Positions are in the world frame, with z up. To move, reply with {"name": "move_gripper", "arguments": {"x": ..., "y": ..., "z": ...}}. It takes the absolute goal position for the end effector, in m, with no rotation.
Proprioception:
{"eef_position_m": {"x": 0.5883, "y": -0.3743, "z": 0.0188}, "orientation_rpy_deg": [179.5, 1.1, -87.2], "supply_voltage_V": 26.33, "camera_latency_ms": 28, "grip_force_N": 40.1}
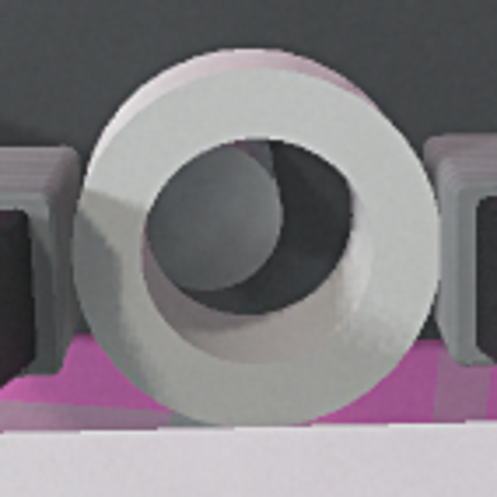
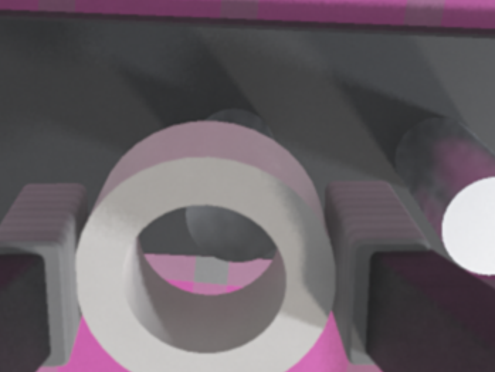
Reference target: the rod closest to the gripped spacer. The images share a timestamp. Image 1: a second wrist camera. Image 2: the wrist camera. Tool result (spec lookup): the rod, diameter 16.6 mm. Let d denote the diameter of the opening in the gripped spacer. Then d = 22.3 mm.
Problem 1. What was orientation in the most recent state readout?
[179.5, 1.1, -87.2]
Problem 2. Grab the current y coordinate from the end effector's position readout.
-0.3743
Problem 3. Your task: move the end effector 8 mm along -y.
{"name": "move_gripper", "arguments": {"x": 0.5883, "y": -0.3823, "z": 0.0188}}
